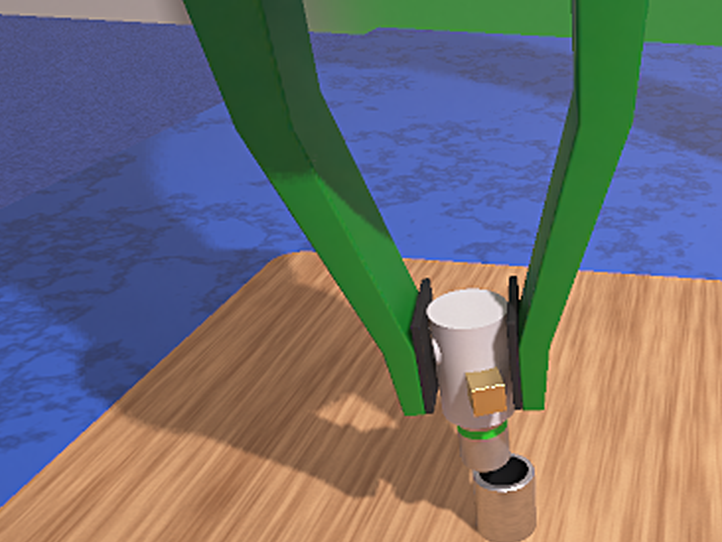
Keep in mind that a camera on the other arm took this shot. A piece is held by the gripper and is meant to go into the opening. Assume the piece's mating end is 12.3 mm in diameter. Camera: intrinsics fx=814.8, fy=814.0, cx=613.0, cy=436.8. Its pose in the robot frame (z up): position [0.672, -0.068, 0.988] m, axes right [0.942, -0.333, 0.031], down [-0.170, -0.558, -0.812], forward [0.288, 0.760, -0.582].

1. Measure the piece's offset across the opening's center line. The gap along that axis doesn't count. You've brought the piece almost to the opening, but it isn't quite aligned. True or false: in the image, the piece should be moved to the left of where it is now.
False

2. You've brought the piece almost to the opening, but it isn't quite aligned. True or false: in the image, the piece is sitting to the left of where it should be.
True

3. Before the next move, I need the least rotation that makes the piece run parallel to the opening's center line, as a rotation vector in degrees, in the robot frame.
[-2, 2, 0]

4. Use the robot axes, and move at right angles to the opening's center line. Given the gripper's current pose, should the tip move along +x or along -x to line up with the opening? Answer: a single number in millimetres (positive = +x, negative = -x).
4.3

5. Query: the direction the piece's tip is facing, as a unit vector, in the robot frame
[0.04, 0.04, -1.00]

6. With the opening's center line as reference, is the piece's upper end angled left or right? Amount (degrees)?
2.0 deg left

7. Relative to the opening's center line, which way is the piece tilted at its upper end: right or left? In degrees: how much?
2.0 deg left

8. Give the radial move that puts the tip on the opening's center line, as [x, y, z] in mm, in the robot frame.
[4.3, 0.1, 0.0]

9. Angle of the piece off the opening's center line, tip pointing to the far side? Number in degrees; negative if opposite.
2.5
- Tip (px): (486, 456)
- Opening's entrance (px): (503, 470)
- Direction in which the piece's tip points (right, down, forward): [0.00, 0.78, 0.62]
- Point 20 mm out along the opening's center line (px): (499, 405)
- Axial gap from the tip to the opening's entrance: 5.5 mm
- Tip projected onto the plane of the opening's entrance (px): (487, 473)
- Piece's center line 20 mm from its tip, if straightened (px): (481, 389)
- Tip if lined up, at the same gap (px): (502, 453)
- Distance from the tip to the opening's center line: 4.3 mm
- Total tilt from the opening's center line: 3.2 deg
